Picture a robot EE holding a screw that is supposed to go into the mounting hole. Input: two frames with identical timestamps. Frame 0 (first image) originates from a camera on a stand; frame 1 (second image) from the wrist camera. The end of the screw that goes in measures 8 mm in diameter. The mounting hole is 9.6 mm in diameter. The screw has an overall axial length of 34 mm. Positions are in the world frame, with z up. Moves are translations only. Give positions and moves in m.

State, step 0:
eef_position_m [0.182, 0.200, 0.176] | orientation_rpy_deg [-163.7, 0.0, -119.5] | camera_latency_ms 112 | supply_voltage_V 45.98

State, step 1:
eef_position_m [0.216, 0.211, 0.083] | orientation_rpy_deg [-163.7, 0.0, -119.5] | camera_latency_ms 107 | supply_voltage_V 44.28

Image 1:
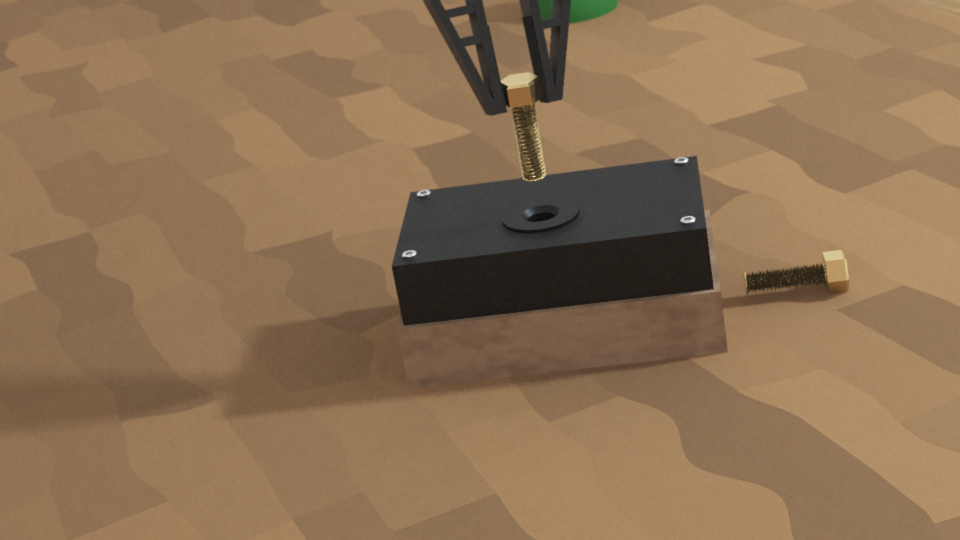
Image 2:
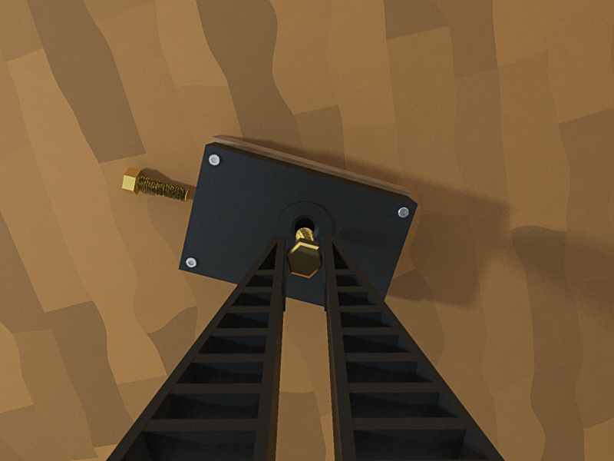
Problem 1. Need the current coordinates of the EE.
[0.216, 0.211, 0.083]

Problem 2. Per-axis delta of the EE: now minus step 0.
[0.034, 0.011, -0.093]
